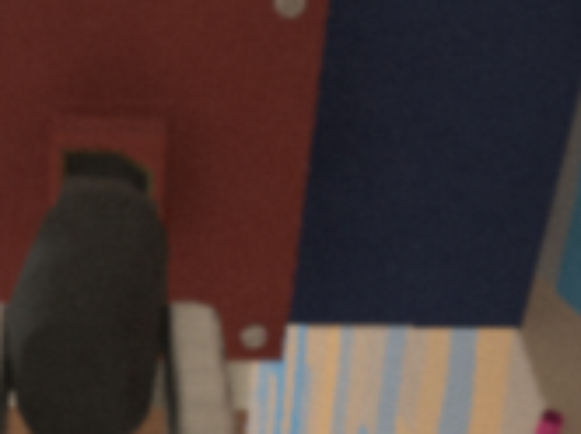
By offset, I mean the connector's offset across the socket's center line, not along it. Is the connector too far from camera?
No
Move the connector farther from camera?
Yes
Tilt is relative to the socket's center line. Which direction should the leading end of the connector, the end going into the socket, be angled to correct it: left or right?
left
